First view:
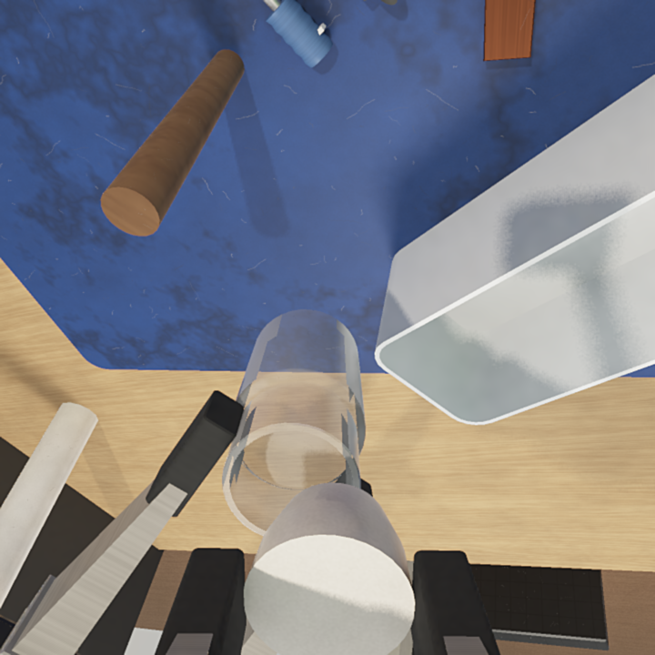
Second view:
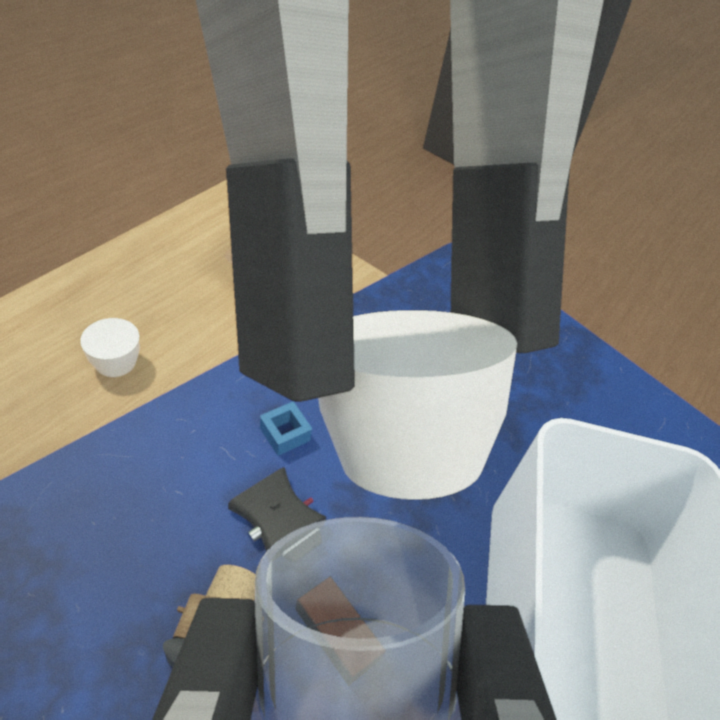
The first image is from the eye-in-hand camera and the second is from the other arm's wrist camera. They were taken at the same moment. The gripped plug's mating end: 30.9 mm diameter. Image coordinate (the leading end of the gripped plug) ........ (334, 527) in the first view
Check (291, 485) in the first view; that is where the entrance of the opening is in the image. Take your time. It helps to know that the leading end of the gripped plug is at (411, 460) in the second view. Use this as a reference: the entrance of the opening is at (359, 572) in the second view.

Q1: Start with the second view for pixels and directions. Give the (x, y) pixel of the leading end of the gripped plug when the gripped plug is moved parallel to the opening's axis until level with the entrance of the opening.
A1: (407, 548)

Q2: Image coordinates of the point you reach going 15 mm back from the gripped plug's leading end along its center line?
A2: (412, 380)

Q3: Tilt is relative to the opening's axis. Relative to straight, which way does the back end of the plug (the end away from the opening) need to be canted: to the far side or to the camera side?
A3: Far side

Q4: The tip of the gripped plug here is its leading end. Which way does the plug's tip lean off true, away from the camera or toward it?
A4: Away

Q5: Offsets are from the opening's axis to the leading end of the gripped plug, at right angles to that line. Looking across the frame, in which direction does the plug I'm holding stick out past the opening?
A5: To the right.

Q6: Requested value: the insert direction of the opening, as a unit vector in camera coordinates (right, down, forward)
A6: [-0.02, 0.95, 0.30]

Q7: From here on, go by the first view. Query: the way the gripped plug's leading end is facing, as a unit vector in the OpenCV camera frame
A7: [0.07, -0.34, 0.94]

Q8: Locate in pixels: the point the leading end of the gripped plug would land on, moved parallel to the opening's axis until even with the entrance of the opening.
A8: (334, 482)

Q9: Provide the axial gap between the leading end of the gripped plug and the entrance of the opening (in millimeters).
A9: 17.7

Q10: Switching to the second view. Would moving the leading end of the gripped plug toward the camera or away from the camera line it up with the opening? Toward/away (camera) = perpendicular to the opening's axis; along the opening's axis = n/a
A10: Toward

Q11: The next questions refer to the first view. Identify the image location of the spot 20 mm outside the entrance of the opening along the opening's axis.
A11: (285, 538)

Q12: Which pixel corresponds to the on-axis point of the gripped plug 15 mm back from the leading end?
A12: (330, 577)

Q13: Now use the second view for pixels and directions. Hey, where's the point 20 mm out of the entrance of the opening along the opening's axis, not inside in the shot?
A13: (362, 466)

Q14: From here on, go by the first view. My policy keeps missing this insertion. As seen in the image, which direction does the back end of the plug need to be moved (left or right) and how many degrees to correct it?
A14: Right, 3 degrees
